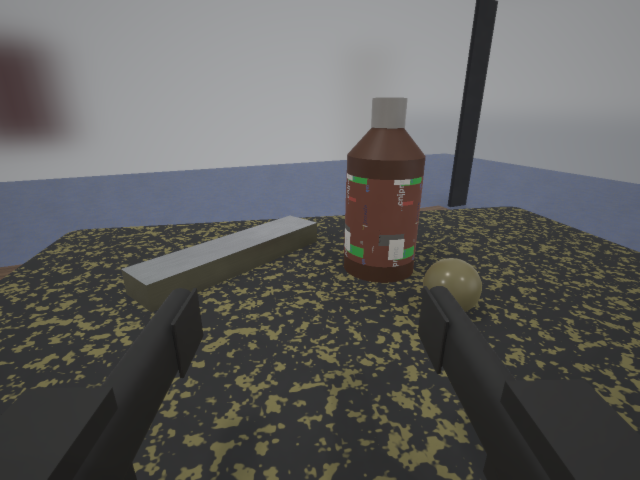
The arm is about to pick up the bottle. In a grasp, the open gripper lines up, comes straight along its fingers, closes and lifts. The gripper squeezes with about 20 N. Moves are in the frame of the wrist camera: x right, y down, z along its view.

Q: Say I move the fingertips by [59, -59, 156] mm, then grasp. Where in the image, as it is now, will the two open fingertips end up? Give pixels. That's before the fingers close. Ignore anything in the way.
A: [329, 207] and [436, 206]

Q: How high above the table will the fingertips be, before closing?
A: 61 mm

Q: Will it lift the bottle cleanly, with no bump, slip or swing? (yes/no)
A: yes
